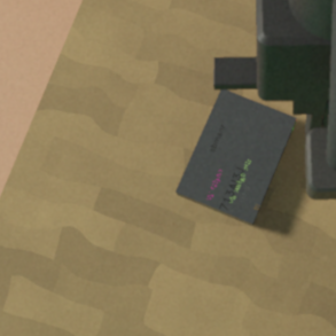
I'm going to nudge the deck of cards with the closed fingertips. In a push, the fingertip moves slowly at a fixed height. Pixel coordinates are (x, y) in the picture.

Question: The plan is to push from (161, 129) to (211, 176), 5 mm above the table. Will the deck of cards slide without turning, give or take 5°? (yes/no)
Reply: no
